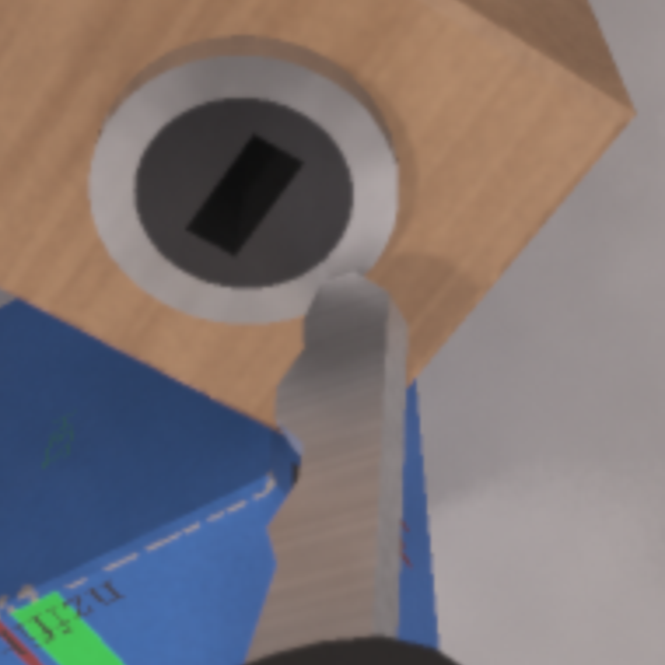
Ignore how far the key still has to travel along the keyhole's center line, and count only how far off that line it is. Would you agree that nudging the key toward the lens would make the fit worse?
No
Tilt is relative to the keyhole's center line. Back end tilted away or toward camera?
away
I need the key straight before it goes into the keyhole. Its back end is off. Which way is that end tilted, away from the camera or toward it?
Away from the camera.
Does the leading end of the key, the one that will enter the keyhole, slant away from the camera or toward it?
toward
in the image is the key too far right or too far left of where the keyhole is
too far right
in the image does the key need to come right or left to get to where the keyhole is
left
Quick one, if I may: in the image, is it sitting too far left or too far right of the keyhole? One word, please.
right
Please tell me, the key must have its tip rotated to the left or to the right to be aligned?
To the left.
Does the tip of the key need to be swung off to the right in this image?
No.
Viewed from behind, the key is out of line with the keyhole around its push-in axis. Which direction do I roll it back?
Counterclockwise
